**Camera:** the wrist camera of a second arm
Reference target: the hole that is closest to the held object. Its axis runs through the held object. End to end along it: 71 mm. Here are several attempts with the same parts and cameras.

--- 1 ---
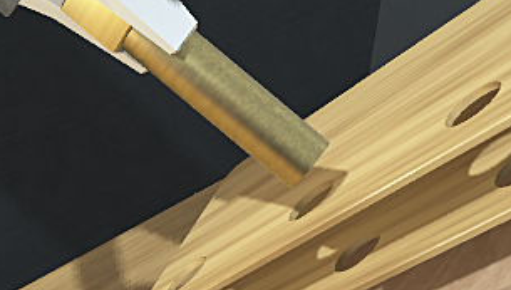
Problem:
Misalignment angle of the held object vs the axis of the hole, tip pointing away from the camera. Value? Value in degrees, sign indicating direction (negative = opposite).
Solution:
-10
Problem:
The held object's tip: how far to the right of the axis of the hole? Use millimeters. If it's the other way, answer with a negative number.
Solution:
5.6
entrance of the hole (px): [311, 200]
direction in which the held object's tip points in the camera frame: [0.77, 0.64, 0.01]
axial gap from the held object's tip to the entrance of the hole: 10.7 mm

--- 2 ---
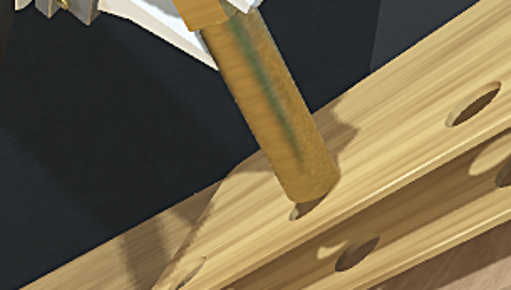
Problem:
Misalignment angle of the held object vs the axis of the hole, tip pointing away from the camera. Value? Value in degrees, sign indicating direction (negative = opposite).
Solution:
17
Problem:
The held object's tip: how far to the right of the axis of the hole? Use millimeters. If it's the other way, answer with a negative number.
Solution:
3.2
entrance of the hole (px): [311, 200]
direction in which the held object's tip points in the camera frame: [0.47, 0.74, 0.49]
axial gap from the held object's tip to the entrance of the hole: 3.5 mm

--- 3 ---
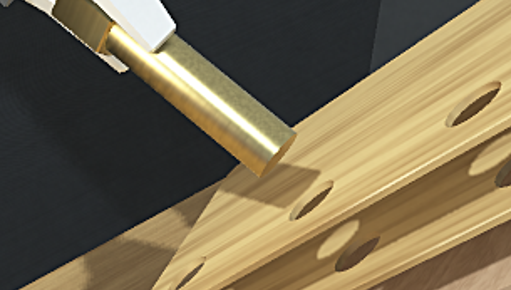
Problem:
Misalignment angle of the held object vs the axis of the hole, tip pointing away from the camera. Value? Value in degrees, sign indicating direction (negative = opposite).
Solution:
-20
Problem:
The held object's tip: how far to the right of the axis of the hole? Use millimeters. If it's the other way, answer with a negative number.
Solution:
1.5
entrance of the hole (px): [311, 200]
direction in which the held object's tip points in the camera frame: [0.75, 0.64, -0.17]
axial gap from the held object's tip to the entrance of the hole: 15.0 mm
